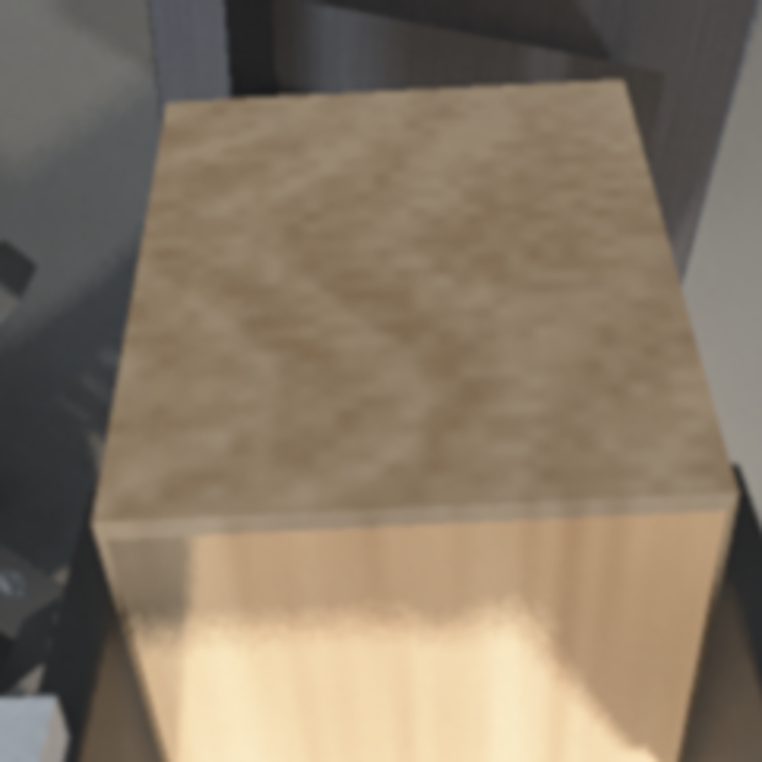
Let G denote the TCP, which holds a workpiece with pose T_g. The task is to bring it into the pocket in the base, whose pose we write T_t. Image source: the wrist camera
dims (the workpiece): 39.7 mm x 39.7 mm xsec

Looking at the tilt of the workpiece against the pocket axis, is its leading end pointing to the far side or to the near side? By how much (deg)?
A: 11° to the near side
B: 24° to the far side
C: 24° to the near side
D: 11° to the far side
D

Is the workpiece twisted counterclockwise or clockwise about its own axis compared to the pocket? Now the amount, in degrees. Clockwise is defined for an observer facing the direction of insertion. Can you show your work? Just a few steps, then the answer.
Across its leading end, its midline runs from (211, 300) to (596, 282)
Matched to the pocket, that would run from (209, 283) to (593, 299)
So it's rolled about 6° counterclockwise
Answer: counterclockwise, 6°

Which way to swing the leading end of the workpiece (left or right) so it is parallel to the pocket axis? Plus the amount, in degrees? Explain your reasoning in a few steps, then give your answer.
Leading end at (403, 291)
50 mm back along its center line: (421, 664)
If it were straight, that would be at (243, 689)
The difference has a component of 150.6 px right
At about 12.95 px/mm, that's 150.6 / 12.95 = 11.6 mm
Its tail end leans asin(11.6 / 50) = 13° that way, so its leading end points left
Answer: right, 13°

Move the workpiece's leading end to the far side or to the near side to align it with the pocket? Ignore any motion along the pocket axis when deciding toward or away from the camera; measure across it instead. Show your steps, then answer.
Leading end at (403, 291), pocket at (426, 227)
Gap along the axis ≈ 8.7 mm
Pushed straight in, it lands at (425, 237)
Its miss has a component of 10.2 px to the far side
Scale that way ≈ 8.25 px/mm
Offset = 10.2 / 8.25 = 1.2 mm
Answer: near side

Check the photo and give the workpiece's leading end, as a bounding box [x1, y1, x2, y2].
[178, 85, 612, 454]

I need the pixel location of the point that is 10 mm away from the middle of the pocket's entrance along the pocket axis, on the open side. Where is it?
(401, 289)

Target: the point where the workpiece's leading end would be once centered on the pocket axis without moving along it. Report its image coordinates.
(404, 280)
